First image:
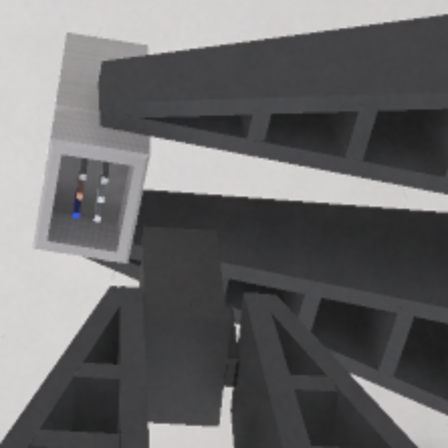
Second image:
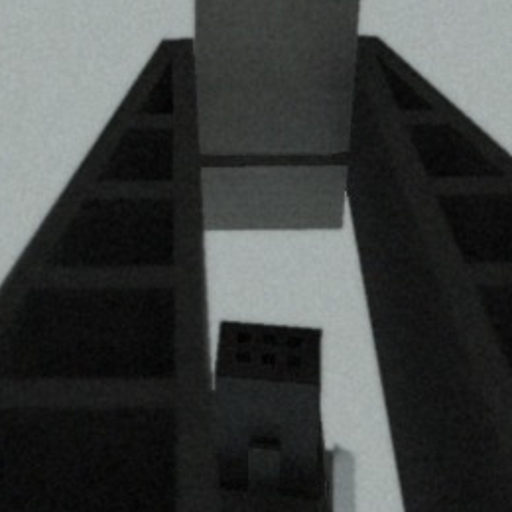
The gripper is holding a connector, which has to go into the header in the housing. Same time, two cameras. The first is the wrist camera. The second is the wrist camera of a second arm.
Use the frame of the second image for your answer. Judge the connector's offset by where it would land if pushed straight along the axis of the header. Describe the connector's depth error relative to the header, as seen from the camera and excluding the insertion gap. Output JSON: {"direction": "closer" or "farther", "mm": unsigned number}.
{"direction": "closer", "mm": 9.6}
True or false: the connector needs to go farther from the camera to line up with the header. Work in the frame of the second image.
True
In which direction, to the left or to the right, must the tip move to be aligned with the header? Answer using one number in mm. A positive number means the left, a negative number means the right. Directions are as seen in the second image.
1.0
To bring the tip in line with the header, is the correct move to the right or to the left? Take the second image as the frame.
Left
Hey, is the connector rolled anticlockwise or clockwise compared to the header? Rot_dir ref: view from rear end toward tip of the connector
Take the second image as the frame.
Anticlockwise
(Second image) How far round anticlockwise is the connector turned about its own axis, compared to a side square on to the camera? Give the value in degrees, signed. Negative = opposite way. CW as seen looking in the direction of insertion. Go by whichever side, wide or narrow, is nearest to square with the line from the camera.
1
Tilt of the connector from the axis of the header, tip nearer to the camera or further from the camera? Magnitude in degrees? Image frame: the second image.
0 degrees
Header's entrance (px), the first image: x=89, y=204
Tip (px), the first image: x=176, y=270
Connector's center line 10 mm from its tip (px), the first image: x=178, y=323
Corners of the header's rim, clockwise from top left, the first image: x=61, y=154, x=134, y=166, x=117, y=252, x=46, y=241
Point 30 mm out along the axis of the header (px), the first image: x=78, y=356
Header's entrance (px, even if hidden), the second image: x=264, y=195
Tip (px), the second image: x=269, y=349
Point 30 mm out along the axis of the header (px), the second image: x=258, y=398
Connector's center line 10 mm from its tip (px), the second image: x=266, y=417
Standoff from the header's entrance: 11.7 mm
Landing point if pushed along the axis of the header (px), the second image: x=272, y=261
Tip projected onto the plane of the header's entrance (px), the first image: x=173, y=217
